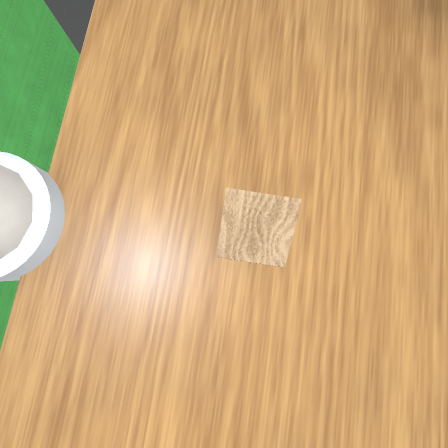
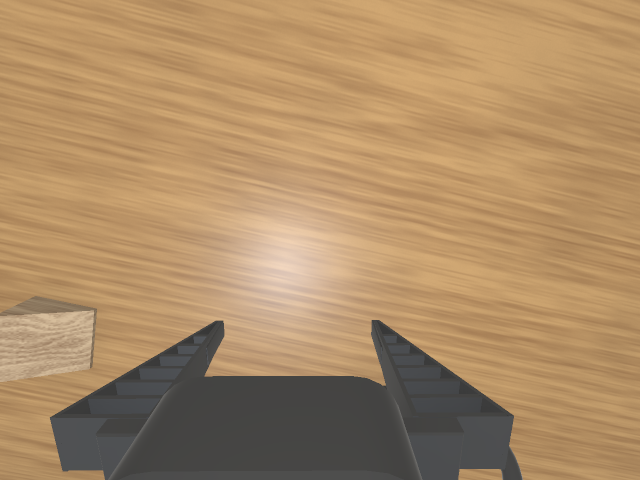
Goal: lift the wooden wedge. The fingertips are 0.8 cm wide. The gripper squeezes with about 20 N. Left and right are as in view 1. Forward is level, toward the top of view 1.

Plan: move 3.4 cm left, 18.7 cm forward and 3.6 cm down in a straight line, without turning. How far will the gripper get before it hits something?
All the way
